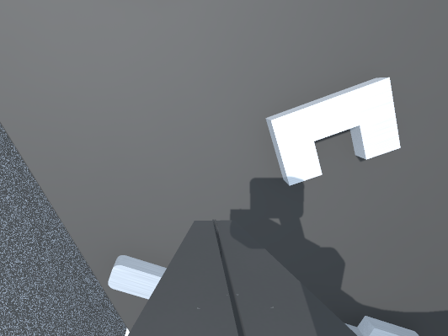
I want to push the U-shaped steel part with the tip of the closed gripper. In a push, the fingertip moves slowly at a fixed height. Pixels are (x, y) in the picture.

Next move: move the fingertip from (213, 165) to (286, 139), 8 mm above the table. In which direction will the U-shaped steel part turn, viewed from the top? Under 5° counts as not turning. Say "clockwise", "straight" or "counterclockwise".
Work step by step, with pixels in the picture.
In the picture, it goes mostly right.
The center of mass is at (331, 128).
The push's line passes through the center of mass.
Pushing right, through the center of mass, slides it with almost no turn.
Answer: straight
